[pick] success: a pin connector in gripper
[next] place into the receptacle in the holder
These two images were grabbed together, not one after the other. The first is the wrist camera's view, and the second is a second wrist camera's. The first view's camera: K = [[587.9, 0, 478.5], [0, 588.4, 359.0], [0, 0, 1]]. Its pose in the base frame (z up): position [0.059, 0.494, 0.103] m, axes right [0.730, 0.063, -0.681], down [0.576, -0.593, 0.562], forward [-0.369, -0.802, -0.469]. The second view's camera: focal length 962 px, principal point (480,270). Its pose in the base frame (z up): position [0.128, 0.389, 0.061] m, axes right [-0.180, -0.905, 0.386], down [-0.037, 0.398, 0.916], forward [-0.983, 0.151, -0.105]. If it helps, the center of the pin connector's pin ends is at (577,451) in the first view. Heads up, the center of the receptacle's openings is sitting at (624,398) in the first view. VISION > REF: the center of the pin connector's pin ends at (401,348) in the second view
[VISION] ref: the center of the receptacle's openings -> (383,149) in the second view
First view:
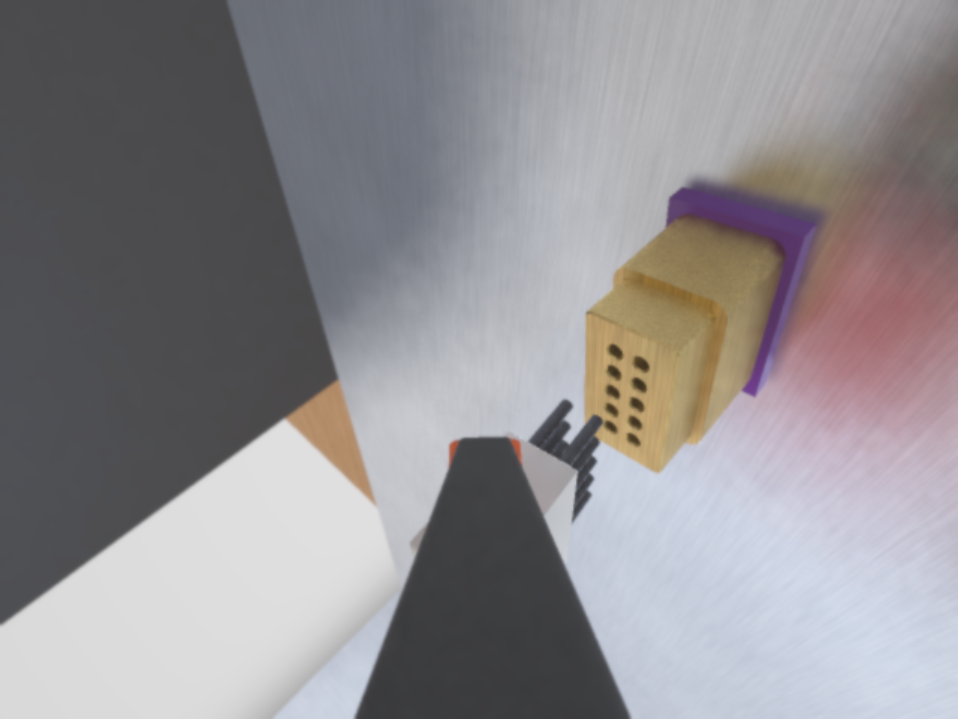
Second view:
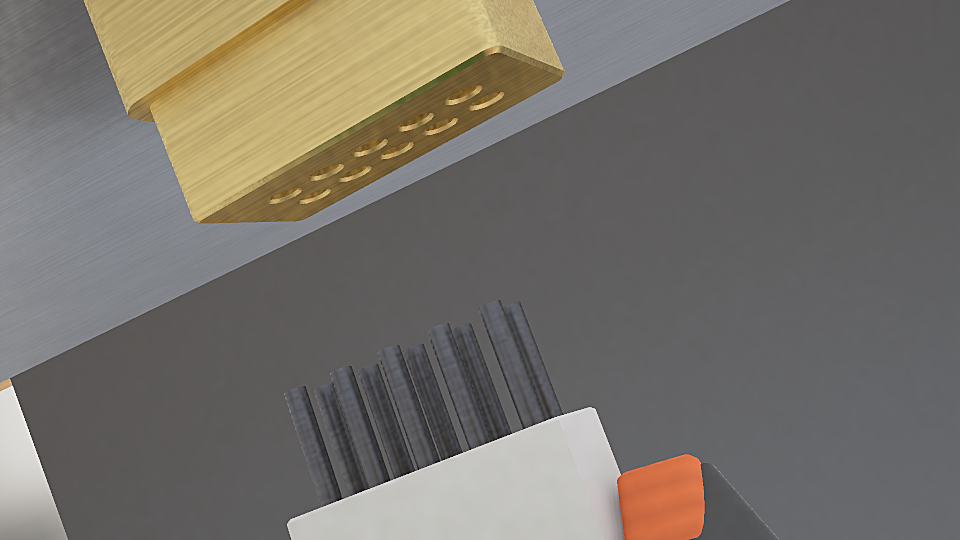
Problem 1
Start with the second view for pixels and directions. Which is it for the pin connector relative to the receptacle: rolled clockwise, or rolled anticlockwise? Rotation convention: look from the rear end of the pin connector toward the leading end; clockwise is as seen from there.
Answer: Clockwise
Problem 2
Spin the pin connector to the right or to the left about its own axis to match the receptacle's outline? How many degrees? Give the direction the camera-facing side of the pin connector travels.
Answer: Left, 4 deg
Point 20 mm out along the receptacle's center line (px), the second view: (466,350)
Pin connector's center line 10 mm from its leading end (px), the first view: (543,496)
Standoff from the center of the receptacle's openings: 17.6 mm
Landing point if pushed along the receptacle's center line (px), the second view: (328,170)
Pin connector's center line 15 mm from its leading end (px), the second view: (458,510)
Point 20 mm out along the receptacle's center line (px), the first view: (556,469)
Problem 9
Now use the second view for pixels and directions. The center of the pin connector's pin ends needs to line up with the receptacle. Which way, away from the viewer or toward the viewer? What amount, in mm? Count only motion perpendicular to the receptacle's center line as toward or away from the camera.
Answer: Away, 0.2 mm
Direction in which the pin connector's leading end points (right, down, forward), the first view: [0.61, -0.60, 0.52]
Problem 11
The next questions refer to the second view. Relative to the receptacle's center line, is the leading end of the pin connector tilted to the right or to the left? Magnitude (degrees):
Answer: Right, 3 deg
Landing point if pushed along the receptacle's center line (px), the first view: (638,387)
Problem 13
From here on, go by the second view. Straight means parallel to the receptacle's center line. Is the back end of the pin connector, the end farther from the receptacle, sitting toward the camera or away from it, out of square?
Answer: Toward the camera
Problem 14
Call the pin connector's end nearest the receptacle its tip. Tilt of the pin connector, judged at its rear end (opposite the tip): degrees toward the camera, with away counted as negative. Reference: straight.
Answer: 5°
